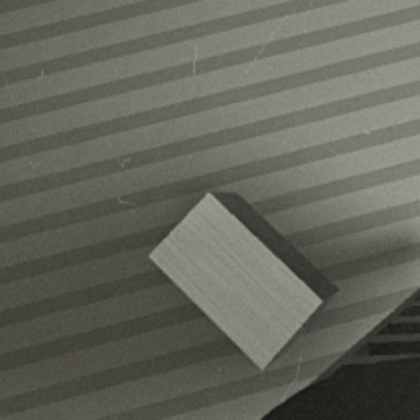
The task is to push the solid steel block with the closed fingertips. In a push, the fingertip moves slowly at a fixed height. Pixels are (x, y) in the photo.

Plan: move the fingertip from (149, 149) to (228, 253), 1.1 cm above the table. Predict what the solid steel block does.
It slides along with almost no turn.
